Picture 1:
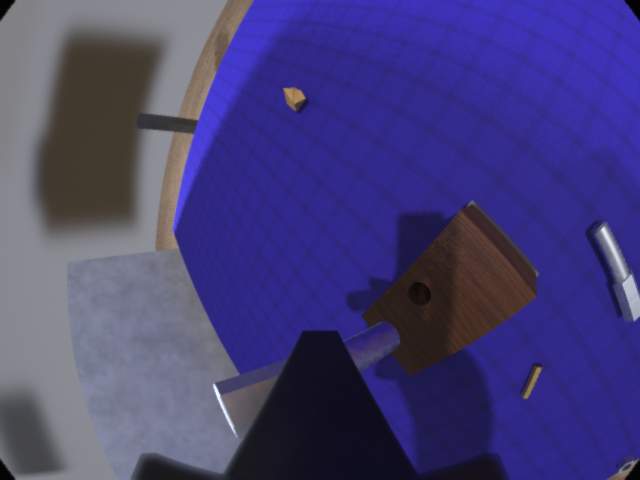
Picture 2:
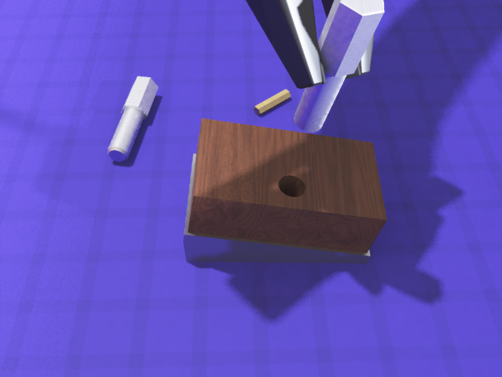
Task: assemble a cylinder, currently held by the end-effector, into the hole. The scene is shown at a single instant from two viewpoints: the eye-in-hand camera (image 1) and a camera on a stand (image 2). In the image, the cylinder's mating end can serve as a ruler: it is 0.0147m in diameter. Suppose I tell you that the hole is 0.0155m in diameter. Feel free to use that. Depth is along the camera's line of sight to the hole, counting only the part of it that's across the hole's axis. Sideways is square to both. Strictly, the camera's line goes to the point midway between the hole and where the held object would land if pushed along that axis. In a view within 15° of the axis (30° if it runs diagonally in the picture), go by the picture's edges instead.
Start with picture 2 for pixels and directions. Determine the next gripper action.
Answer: Swing the cylinder's tail end 3° to the left and 7° further from the camera, pivoting on its leading end. Shift the cylinder 3.5 mm to the right and 4.2 mm nearer to the camera. Then slide it straight in.
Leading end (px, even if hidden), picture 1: (389, 334)
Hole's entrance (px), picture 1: (419, 294)
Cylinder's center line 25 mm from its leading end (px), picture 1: (349, 358)
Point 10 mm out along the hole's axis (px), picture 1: (411, 300)
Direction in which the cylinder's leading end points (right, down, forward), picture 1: [0.81, -0.13, 0.58]
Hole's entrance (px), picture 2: (292, 186)
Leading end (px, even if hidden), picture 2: (307, 122)
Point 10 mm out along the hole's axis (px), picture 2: (296, 173)
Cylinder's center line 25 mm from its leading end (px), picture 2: (322, 88)
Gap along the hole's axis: 42.1 mm
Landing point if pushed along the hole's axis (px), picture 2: (287, 178)
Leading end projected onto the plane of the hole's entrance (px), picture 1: (427, 298)

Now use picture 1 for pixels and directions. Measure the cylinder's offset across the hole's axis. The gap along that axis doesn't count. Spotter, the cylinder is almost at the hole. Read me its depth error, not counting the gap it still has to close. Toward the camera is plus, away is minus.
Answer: +1.9 mm

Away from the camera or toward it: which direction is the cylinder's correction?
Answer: Away from the camera.
